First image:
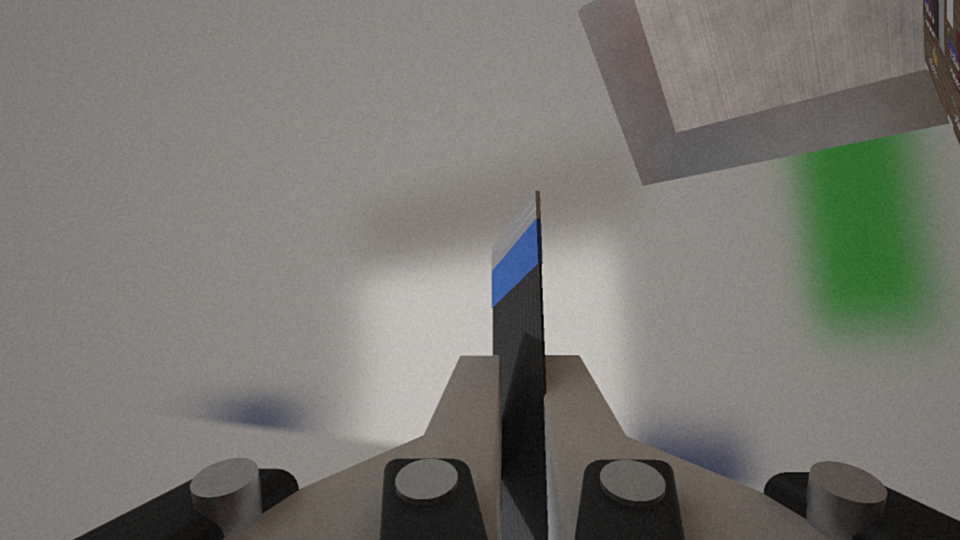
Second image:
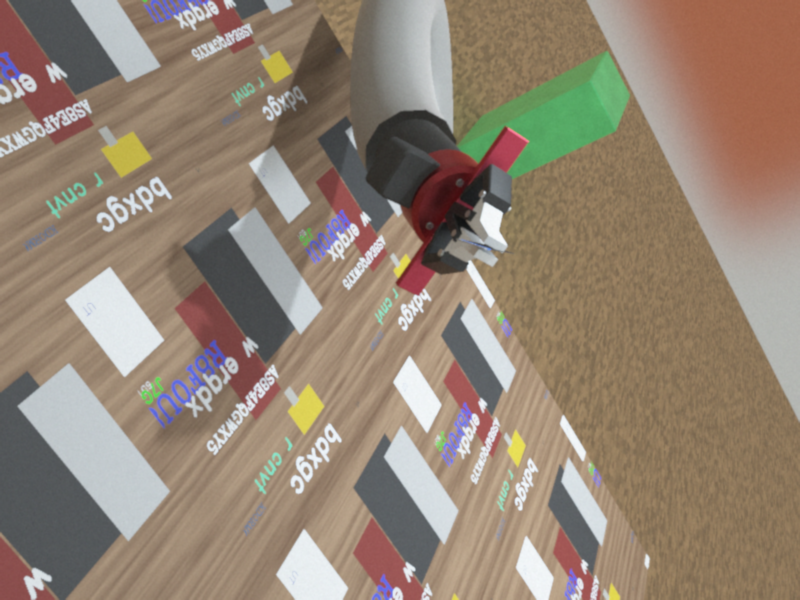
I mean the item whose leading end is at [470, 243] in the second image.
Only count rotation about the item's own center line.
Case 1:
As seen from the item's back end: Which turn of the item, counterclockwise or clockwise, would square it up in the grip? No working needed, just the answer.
counterclockwise
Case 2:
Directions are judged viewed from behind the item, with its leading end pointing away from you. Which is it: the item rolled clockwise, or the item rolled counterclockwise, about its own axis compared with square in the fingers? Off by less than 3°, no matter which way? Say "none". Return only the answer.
clockwise
